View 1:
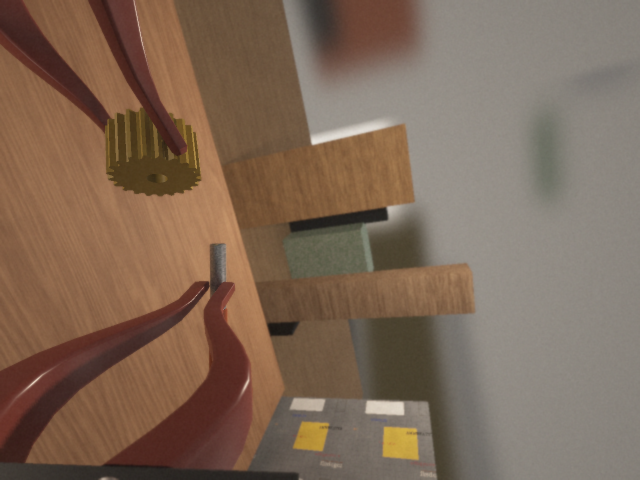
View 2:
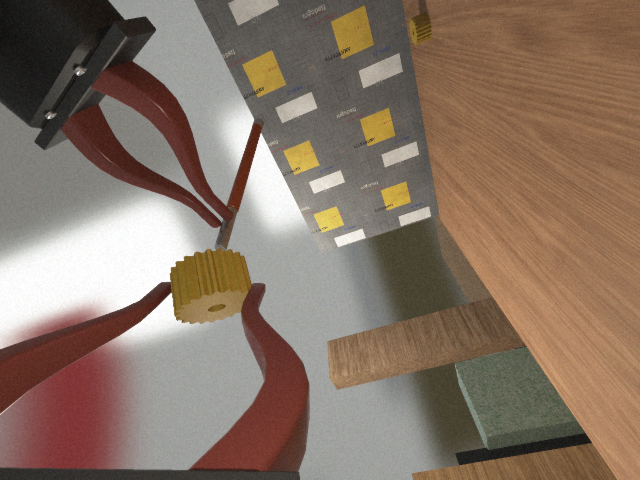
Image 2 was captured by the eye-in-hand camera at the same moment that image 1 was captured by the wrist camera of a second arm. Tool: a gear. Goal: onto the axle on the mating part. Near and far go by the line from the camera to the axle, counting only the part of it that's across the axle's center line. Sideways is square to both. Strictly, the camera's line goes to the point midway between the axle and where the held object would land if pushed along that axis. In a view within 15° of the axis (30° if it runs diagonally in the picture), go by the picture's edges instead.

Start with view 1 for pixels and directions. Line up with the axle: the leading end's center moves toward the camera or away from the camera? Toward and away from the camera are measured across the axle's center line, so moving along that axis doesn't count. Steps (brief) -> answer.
View 1: leading end at [157, 178], axle at [218, 243]
View 2: leading end at [209, 268], axle at [220, 248]
Let g be the gap along the axis, d the offset away from view 1's camera, and s the offset to the right in view 1
s ≈ -23.6 mm
In view 1 it looks 26.5 mm out along the axis: 0.99 g + 0.1 d + 0.01 s = 26.5
In view 2 it looks -2.1 mm across the axis (right is positive): 1.0 d - 0.09 s = -2.1
Solving: g = 27.4 mm, d = -4.2 mm
Answer: Away
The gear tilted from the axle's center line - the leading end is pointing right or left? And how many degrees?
Right, 4 degrees
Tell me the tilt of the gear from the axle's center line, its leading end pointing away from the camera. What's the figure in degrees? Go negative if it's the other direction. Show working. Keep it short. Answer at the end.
If it were straight, the gear would be seen about 95° from end-on
It's seen about 118° from end-on
Its tail end leans 118 - 95 = 23° away from the camera, so its leading end points toward the camera
Answer: -23
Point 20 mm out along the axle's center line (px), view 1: [217, 199]
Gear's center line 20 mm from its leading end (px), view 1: [154, 136]
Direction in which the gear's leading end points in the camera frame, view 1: [0.20, 0.95, -0.25]
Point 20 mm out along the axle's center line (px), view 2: [211, 278]
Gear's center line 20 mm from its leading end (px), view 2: [216, 307]
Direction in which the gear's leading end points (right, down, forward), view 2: [-0.34, -0.82, 0.47]
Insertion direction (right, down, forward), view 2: [0.04, -0.79, 0.61]
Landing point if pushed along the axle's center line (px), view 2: [223, 223]
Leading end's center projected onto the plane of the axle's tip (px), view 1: [158, 245]
